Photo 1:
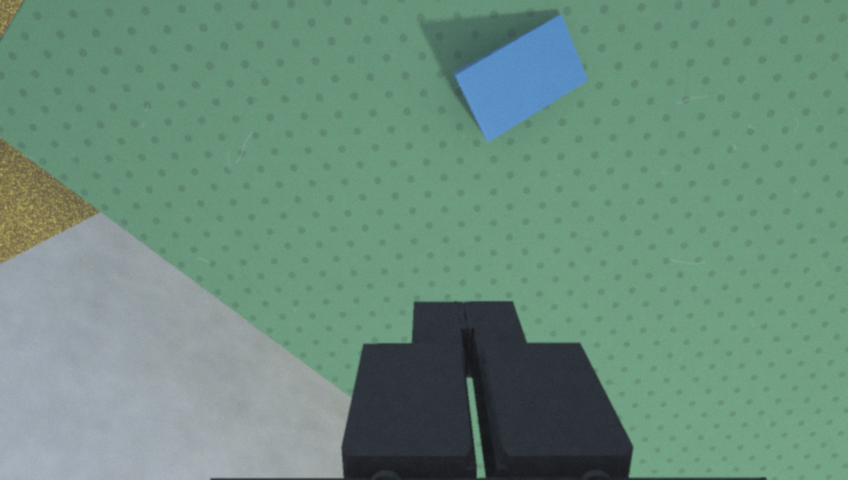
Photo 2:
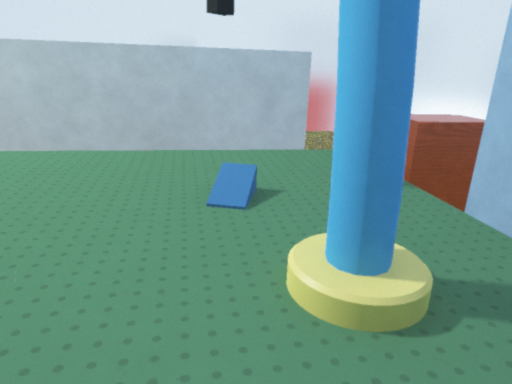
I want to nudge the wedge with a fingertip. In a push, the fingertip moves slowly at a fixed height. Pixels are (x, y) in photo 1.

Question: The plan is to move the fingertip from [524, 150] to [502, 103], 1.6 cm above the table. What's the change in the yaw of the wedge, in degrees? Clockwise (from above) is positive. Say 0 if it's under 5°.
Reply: 27
